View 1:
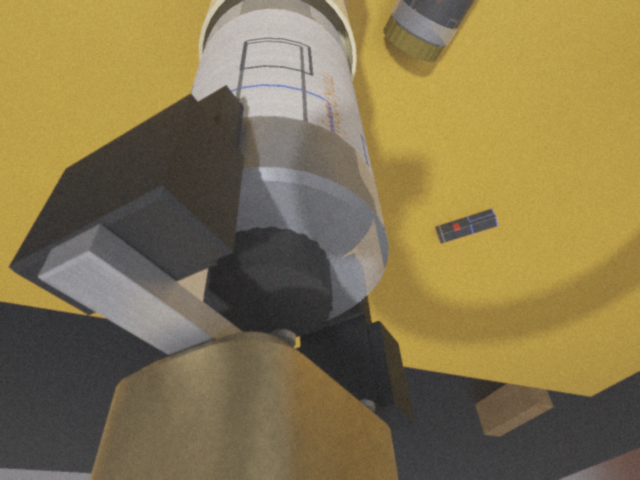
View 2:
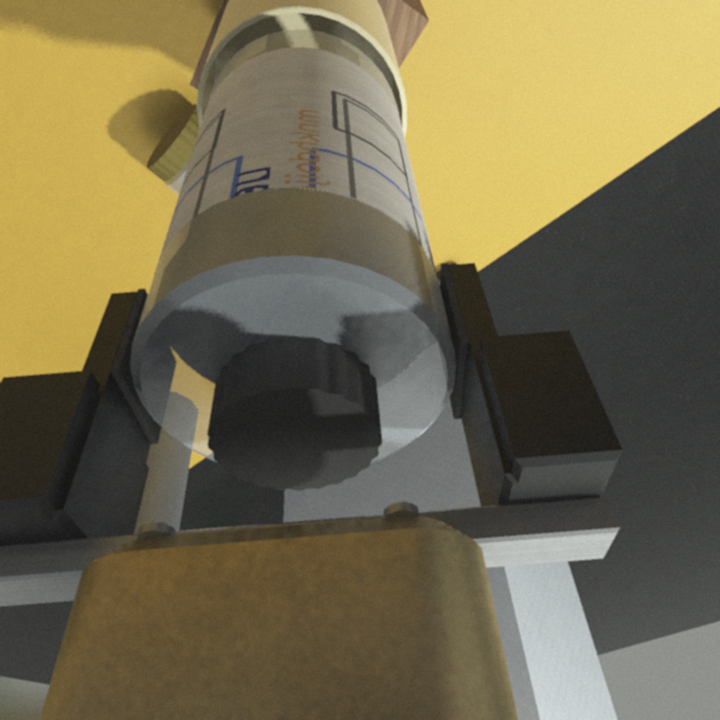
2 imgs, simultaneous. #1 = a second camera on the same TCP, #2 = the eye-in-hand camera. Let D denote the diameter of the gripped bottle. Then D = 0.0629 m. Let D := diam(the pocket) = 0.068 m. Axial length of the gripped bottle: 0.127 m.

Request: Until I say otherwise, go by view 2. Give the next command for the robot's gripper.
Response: It's lined up and straight, so push it straight in.
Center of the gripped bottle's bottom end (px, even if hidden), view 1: (276, 71)
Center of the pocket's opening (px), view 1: (278, 64)
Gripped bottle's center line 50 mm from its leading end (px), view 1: (274, 133)
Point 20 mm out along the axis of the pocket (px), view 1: (278, 85)
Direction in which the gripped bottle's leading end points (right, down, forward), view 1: [-0.05, -0.72, 0.69]
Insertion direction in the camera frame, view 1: [-0.05, -0.72, 0.69]
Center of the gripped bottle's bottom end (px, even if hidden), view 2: (304, 131)
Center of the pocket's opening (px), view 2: (303, 124)
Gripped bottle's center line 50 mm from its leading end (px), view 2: (302, 213)
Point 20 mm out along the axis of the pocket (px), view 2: (302, 152)
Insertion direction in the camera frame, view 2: [-0.05, -0.72, 0.69]
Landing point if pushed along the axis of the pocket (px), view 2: (305, 122)
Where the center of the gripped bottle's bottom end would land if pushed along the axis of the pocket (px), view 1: (277, 64)
